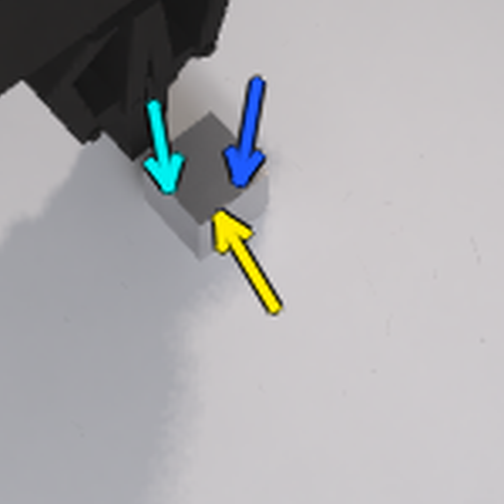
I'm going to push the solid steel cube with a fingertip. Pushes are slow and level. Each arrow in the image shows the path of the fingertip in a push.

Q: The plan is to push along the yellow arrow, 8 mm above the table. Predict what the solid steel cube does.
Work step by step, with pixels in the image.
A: The push goes from (274, 307) to (220, 217).
In the image, it goes mostly up.
The center of mass is at (206, 186). Projected to the push's height, it's at (206, 194).
The push's line passes through the center of mass.
Pushing up, through the center of mass, slides it with almost no turn.
Answer: It slides along with almost no turn.
